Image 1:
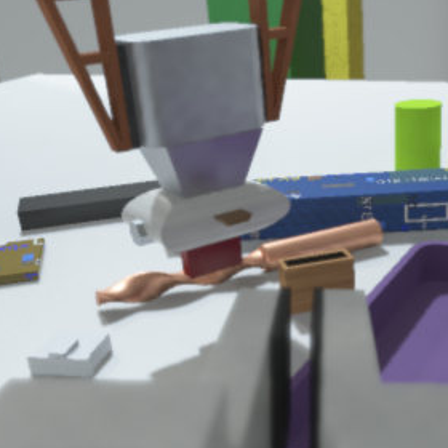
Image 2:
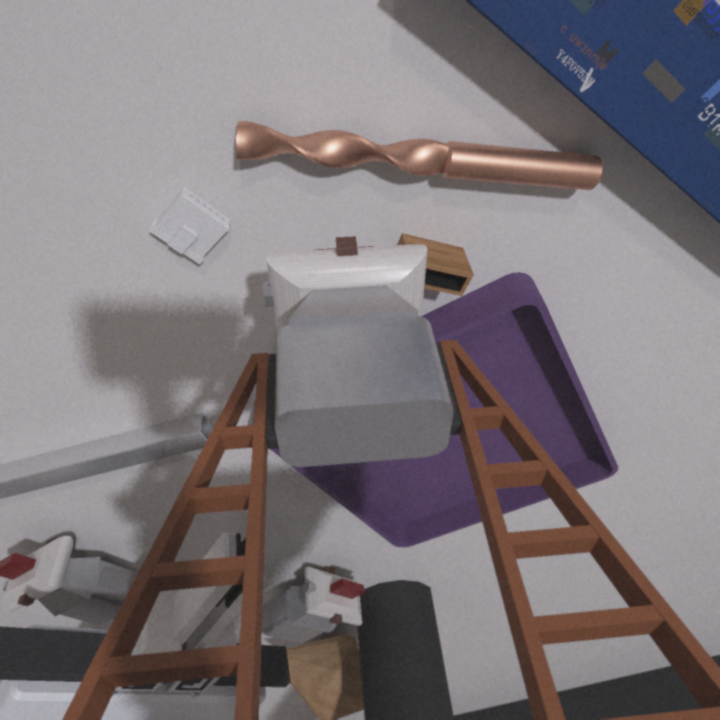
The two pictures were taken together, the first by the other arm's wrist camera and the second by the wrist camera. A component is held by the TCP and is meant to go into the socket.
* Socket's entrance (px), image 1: (315, 258)
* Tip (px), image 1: (213, 269)
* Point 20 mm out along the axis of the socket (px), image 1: (311, 189)
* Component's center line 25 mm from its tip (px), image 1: (202, 180)
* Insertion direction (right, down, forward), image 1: [0.06, 0.89, 0.46]
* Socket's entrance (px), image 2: (436, 278)
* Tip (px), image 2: (343, 253)
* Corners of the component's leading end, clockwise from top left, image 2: (314, 249), (372, 245), (372, 258), (315, 261)
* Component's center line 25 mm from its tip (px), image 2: (350, 313)
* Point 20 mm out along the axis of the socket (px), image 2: (450, 324)
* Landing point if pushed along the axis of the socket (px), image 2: (343, 251)
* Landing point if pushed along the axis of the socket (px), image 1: (214, 272)

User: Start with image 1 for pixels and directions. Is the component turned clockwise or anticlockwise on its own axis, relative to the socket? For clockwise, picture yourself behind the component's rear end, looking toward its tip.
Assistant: Anticlockwise

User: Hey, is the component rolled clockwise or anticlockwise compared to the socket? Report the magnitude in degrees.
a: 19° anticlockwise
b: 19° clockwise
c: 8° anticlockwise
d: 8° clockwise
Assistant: a

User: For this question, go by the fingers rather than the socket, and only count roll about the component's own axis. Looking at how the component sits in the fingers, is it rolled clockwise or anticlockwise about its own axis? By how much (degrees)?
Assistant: 0°

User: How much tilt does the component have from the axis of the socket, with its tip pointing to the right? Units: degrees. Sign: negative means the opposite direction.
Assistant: 0

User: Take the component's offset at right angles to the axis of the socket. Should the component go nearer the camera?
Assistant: No

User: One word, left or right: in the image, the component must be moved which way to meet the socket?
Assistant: right

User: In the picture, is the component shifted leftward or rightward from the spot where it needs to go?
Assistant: It's shifted leftward.
